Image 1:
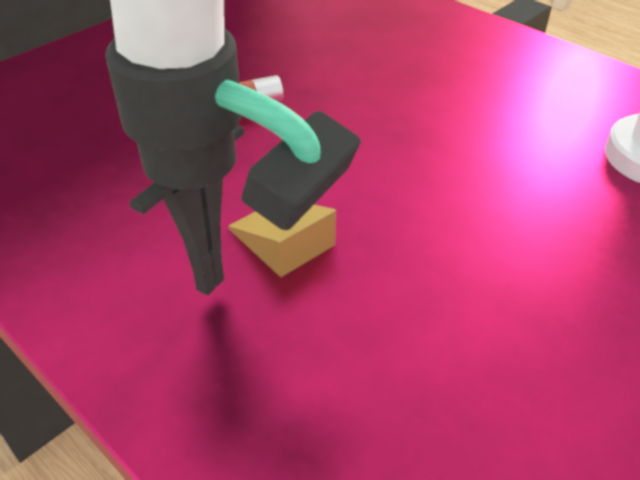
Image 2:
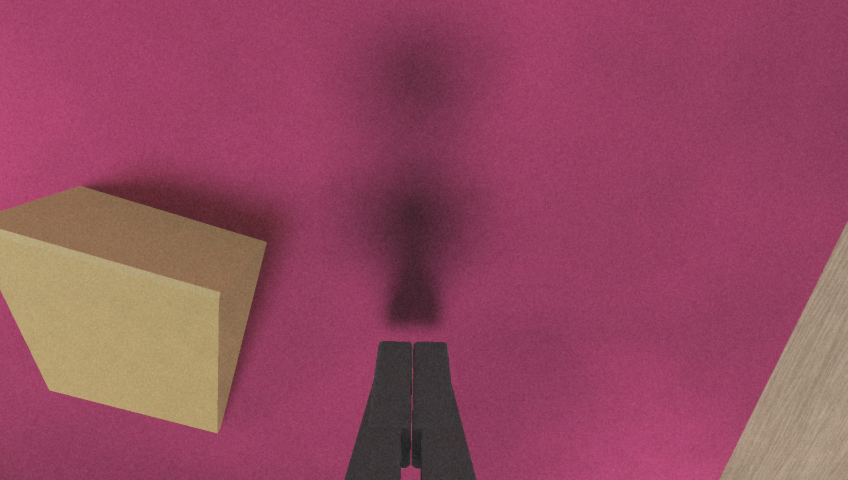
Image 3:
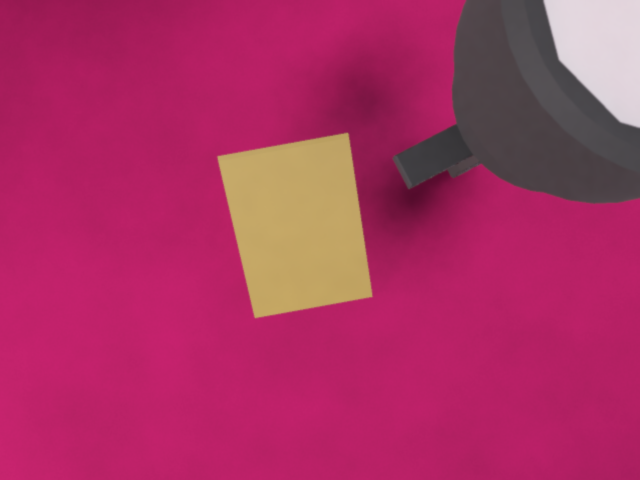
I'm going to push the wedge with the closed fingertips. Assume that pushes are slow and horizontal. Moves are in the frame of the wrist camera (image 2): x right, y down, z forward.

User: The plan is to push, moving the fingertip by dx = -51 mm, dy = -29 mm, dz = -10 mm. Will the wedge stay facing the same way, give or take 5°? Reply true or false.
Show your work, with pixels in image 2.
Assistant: The push goes from (412, 358) to (222, 258).
In image 2, it goes mostly left.
The center of mass is at (139, 307). Projected to the push's height, it's at (136, 310).
The push's line passes above the center of mass.
Pushing left, above the center of mass, turns it counterclockwise.
Answer: false

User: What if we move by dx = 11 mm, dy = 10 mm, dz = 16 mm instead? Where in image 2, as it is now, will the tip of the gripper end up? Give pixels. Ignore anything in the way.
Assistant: (446, 378)

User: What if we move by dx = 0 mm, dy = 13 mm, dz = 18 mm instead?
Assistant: (414, 384)
